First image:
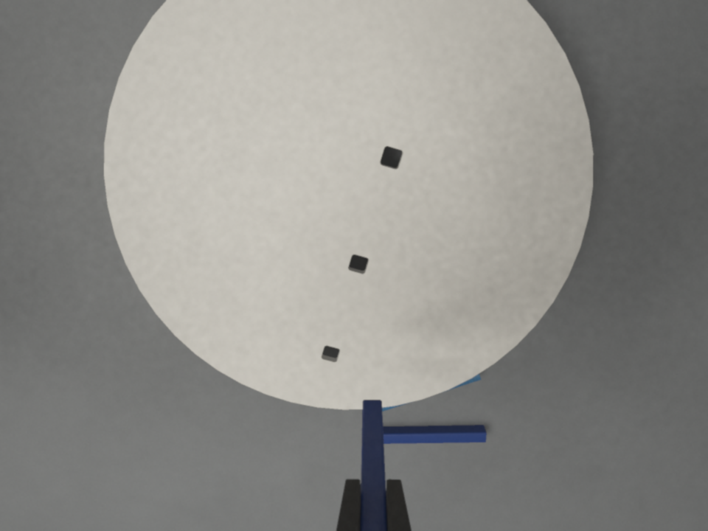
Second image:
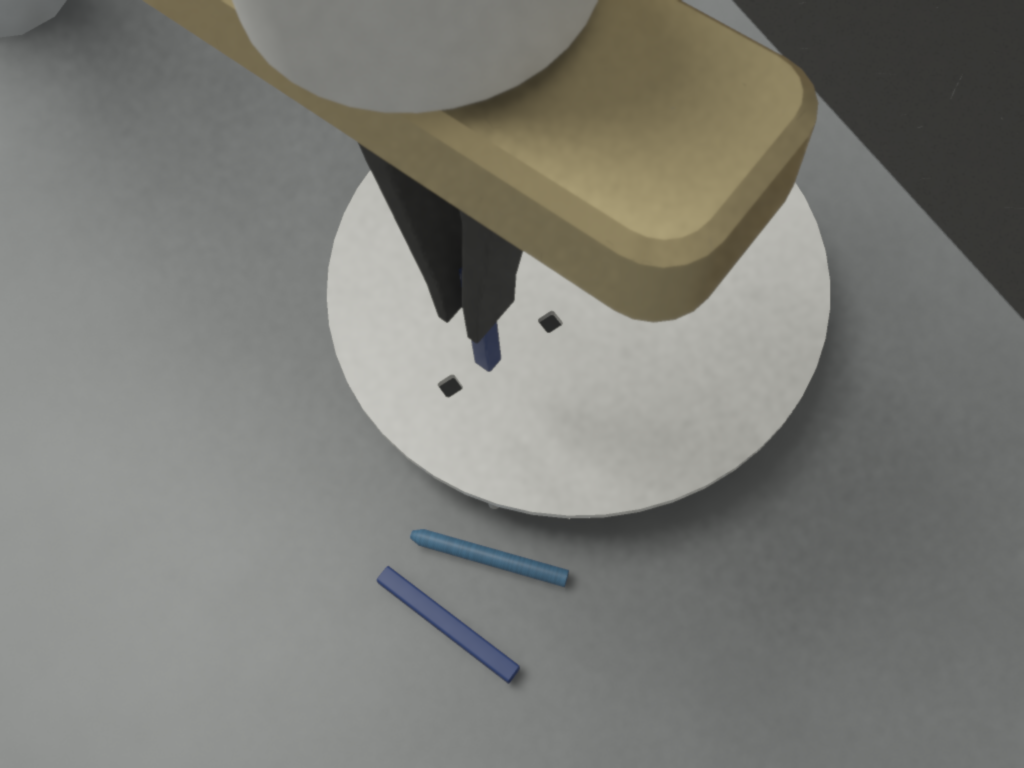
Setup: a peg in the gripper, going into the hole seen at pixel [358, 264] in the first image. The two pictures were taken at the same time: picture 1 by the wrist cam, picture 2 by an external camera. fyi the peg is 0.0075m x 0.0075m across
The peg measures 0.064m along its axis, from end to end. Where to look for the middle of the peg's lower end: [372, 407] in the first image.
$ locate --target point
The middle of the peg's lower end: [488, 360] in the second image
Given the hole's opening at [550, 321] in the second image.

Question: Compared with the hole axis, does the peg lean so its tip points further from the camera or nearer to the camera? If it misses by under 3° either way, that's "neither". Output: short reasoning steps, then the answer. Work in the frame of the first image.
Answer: Tip at [372, 407]
50 mm back along its center line: [373, 521]
If it were straight, that would be at [373, 522]
The difference has a component of 0.5 px nearer to the camera
At about 2.6 px/mm, that's 0.5 / 2.6 = 0.2 mm
Its tail end leans asin(0.2 / 50) = 0° that way
So: neither
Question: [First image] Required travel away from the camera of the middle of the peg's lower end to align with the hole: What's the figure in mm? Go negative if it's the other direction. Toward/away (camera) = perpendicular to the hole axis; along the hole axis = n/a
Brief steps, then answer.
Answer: The first image: tip at [372, 407], hole at [358, 264]
The second image: tip at [488, 360], hole at [550, 321]
Let g be the gap along the axis, d the offset away from the first image's camera, and s the offset to the right in the first image
s ≈ 6.8 mm
In the first image it looks 55.0 mm out along the axis: 0.35 g + 0.94 d - 0.05 s = 55.0
In the second image it looks -13.0 mm out along the axis: 0.45 g - 0.68 d - 0.58 s = -13.0
Solving: g = 44.1 mm, d = 42.5 mm
So: -42.5
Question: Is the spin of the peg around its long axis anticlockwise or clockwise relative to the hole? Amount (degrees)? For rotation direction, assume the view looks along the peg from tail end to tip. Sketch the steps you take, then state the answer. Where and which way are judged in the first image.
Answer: Across its tip, its midline runs from [362, 407] to [382, 407]
Matched to the hole, that would run from [362, 404] to [381, 409]
So it's rolled about 17° anticlockwise
So: 17° anticlockwise
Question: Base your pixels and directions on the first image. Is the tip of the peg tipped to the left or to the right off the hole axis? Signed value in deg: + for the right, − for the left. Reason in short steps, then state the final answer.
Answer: Tip at [372, 407]
50 mm back along its center line: [373, 521]
If it were straight, that would be at [373, 522]
The difference has a component of 0.2 px to the right
At about 3.55 px/mm, that's 0.2 / 3.55 = 0.1 mm
Its tail end leans asin(0.1 / 50) = 0° that way
So: 0
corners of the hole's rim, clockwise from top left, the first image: [352, 253], [369, 258], [364, 274], [347, 269]
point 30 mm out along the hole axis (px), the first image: [356, 291]
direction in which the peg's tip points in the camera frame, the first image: [0.03, -0.35, 0.94]
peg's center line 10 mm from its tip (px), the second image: [486, 347]
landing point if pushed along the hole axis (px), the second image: [495, 407]
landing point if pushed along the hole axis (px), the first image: [371, 347]
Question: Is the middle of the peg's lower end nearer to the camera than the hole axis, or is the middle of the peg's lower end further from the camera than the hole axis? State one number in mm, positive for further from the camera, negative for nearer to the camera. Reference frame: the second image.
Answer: -35.4
